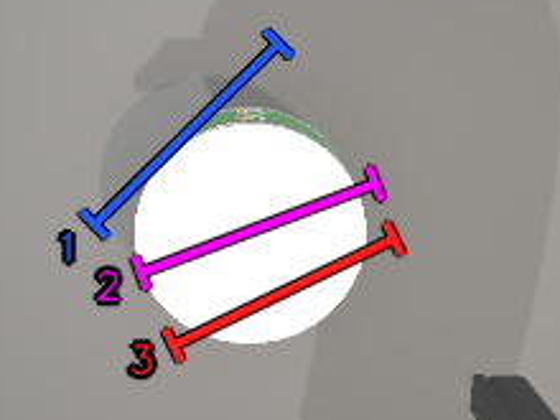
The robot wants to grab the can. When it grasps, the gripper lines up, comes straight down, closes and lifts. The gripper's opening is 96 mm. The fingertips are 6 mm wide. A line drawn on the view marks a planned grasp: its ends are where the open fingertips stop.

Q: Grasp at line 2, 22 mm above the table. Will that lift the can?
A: Yes.
